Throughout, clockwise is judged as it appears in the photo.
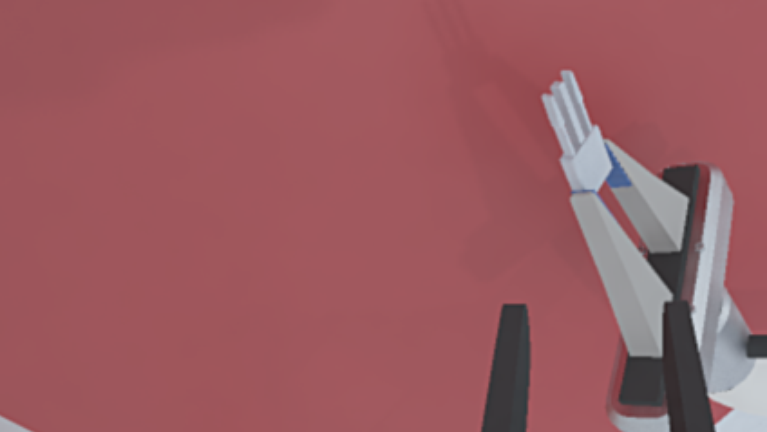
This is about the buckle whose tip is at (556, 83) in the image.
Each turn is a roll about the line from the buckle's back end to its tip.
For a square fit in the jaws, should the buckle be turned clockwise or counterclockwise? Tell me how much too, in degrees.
14° counterclockwise
